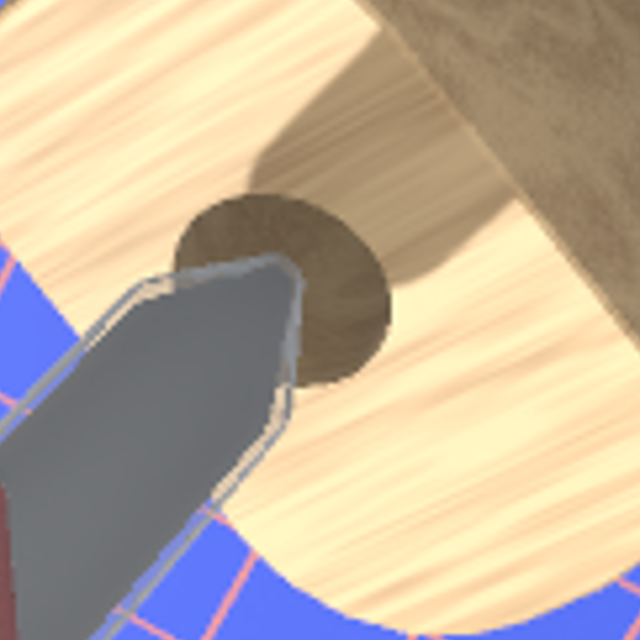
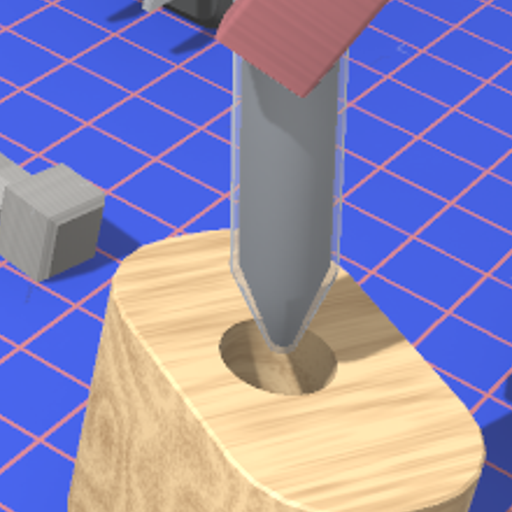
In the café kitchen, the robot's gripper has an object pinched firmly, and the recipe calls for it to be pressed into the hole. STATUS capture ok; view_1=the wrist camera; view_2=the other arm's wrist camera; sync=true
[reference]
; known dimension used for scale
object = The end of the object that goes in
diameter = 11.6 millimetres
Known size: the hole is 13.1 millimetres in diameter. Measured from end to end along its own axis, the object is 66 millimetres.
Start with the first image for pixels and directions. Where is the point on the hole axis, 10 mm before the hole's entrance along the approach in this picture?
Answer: [233, 386]

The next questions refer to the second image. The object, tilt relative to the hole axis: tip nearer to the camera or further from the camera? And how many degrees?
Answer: 0°

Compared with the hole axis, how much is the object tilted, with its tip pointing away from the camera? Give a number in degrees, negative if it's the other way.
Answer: 0

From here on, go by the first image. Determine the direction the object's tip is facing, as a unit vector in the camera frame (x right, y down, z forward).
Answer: [0.53, -0.36, 0.76]

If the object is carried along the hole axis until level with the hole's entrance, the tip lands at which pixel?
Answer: [282, 272]

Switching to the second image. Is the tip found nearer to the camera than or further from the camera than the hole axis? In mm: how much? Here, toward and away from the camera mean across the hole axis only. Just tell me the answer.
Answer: Further, 1.4 mm

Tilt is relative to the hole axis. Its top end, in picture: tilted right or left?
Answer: left

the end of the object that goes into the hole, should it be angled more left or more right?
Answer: left

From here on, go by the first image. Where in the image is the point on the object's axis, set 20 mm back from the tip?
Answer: [117, 457]

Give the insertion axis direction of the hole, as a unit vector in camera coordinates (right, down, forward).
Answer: [0.37, -0.39, 0.84]

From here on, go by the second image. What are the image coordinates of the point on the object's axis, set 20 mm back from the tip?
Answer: [286, 190]

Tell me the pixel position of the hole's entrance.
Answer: [278, 356]

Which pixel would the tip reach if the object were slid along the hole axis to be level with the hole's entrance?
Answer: [281, 349]

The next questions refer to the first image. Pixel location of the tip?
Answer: [280, 275]

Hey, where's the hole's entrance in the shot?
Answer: [280, 291]

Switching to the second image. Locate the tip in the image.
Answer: [281, 346]
